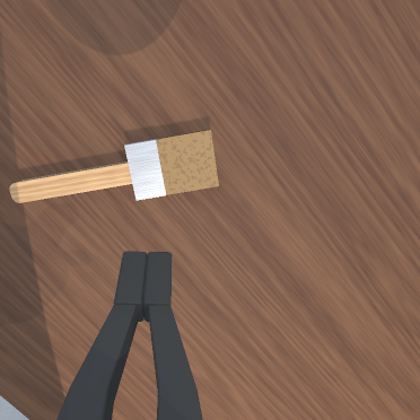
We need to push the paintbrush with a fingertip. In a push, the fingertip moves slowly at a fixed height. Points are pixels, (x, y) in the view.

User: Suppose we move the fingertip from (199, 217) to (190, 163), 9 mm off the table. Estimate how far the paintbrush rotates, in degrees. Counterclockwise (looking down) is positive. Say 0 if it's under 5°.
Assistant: 16
